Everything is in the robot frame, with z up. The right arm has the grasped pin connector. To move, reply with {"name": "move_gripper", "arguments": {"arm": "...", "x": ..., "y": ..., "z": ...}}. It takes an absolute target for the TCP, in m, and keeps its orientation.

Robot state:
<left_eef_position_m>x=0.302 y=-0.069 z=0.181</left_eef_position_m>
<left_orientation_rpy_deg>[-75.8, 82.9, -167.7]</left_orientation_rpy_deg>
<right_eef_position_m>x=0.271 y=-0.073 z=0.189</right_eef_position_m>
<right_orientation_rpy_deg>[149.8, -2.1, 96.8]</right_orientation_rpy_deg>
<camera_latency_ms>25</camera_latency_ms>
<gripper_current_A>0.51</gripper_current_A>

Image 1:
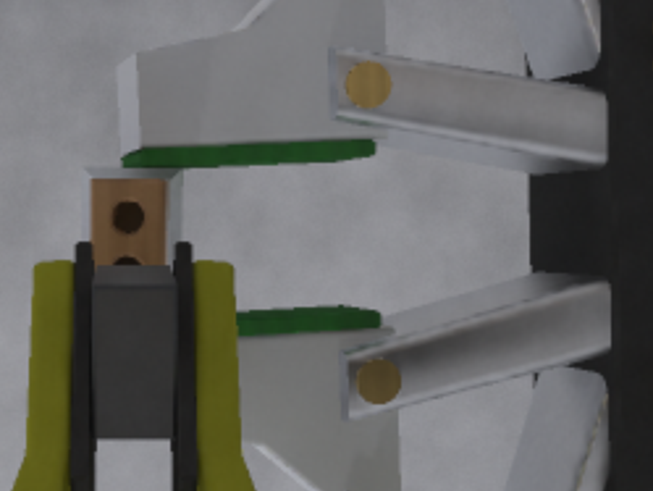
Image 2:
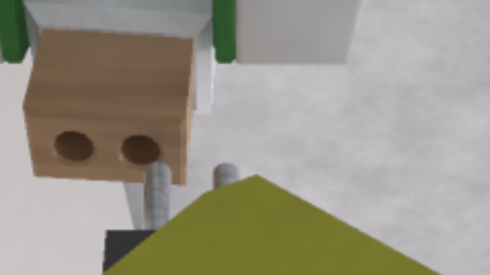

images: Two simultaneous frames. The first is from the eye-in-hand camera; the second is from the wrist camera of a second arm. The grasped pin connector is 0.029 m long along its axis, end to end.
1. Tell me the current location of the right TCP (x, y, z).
x=0.271 y=-0.073 z=0.189
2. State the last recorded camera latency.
25 ms
